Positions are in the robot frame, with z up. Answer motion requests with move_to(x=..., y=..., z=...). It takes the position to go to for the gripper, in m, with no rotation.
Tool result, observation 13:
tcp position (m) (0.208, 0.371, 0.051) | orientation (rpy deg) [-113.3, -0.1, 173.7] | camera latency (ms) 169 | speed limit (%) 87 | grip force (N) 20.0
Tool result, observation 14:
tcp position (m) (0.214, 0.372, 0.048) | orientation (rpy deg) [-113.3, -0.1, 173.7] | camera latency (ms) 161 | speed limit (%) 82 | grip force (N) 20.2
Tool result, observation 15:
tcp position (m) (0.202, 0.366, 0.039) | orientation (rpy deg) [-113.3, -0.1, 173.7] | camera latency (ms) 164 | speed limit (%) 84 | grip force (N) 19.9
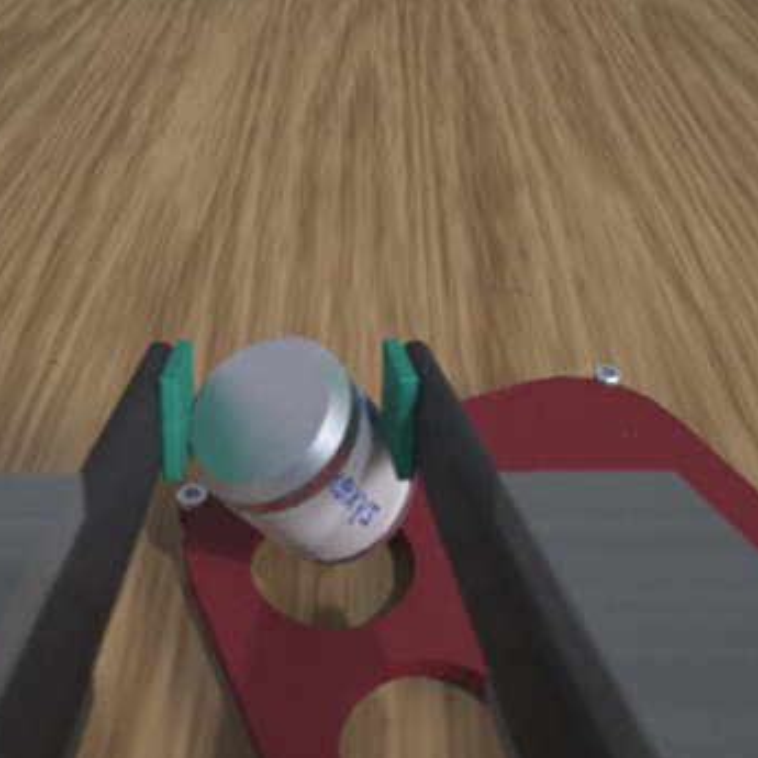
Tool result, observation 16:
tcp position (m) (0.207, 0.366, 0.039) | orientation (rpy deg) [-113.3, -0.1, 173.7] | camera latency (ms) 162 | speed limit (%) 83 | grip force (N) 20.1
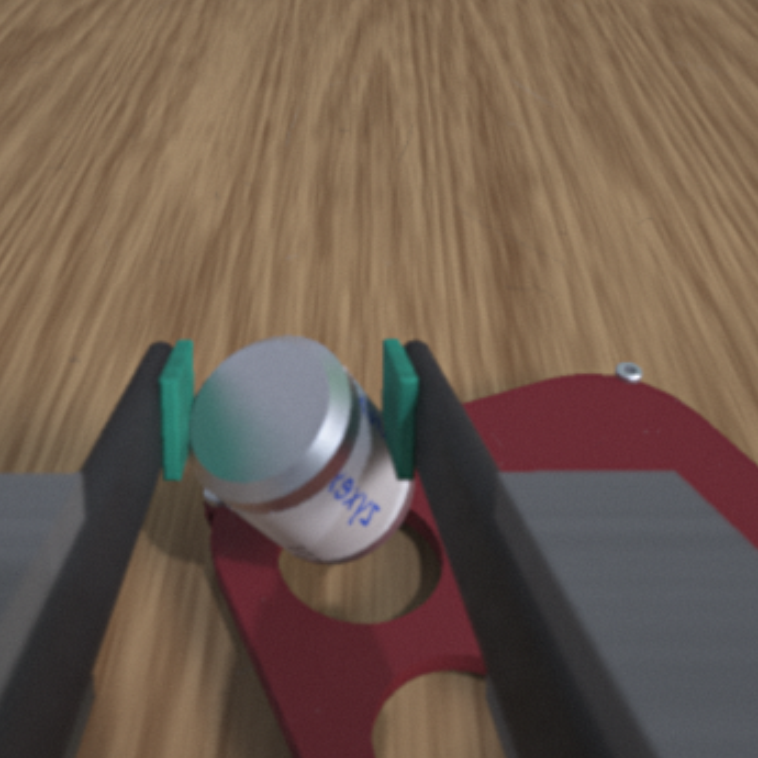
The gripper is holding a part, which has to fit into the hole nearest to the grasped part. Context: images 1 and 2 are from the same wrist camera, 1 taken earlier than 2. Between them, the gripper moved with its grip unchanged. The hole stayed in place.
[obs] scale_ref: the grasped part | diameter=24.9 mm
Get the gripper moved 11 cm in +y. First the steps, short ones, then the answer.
Now at (0.207, 0.366, 0.039)
Move by (0.000, 0.110, 0.000)
x: 0.207 + 0.000 = 0.207
y: 0.366 + 0.110 = 0.476
z: 0.039 + 0.000 = 0.039
Final answer: move_to(x=0.207, y=0.476, z=0.039)

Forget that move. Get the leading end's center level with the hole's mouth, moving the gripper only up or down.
move_to(x=0.207, y=0.366, z=0.027)

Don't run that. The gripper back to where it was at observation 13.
move_to(x=0.208, y=0.371, z=0.051)
